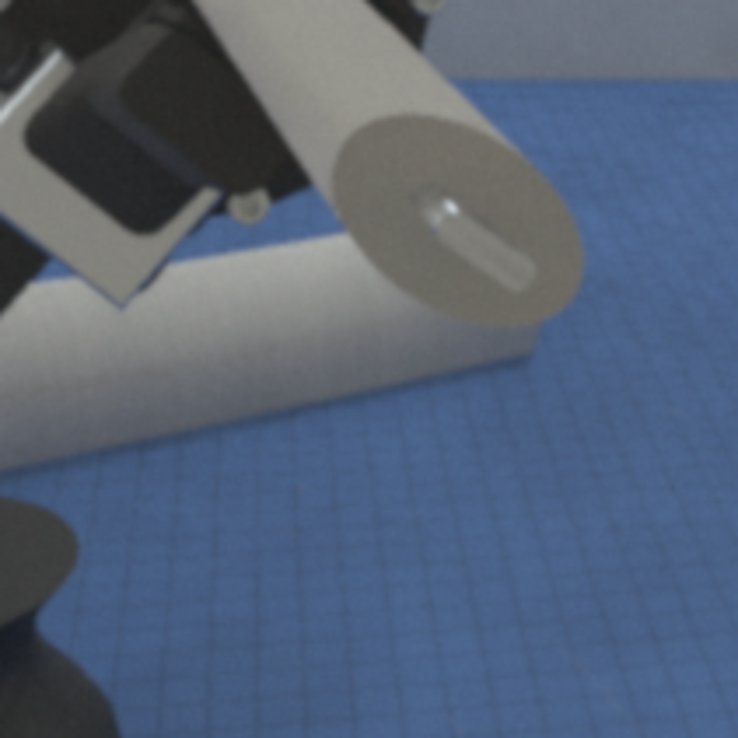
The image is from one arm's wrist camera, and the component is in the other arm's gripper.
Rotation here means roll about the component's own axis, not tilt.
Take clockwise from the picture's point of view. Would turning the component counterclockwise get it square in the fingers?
no

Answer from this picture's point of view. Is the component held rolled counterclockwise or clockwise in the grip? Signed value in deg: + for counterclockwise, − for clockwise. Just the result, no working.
+5.1
